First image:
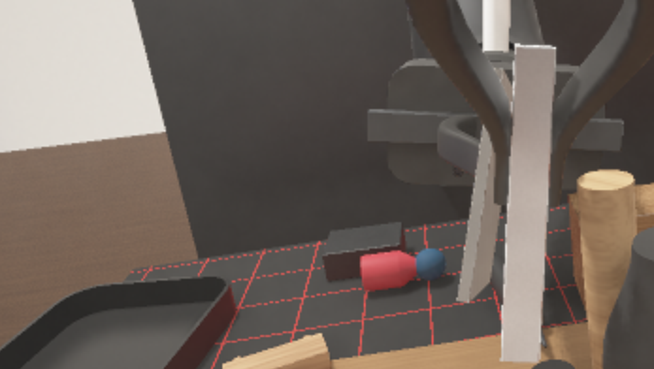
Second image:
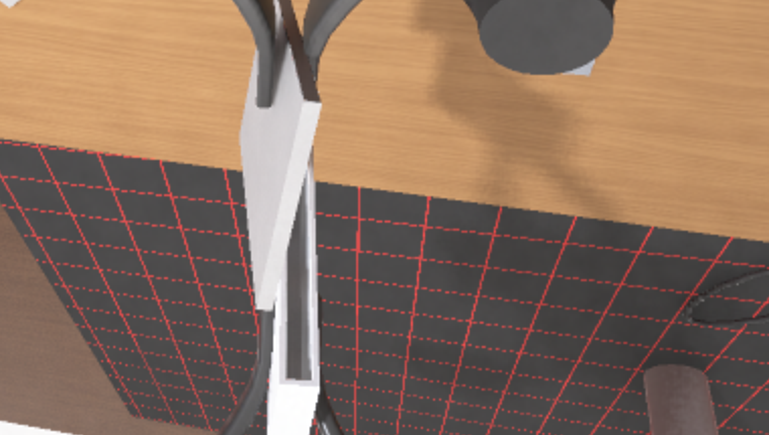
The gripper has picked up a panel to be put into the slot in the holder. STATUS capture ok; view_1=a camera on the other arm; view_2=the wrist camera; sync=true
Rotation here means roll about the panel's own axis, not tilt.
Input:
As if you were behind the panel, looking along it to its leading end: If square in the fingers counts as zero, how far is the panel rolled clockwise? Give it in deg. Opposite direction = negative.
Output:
-6
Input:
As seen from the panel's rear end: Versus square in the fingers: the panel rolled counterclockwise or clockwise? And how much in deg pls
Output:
Counterclockwise, 6°
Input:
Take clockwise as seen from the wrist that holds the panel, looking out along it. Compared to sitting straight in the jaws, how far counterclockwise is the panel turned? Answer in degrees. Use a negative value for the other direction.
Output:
+6
